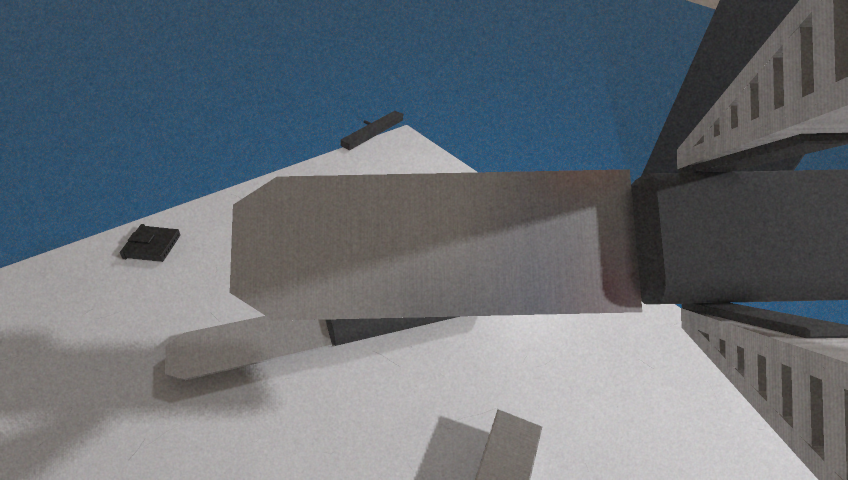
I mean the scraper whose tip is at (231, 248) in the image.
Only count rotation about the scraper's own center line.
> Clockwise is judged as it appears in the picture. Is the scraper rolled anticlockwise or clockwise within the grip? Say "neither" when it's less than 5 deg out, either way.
clockwise
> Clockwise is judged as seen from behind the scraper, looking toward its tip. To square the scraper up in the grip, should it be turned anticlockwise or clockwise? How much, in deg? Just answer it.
anticlockwise, 8 deg
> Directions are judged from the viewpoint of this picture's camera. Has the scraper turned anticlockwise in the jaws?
no
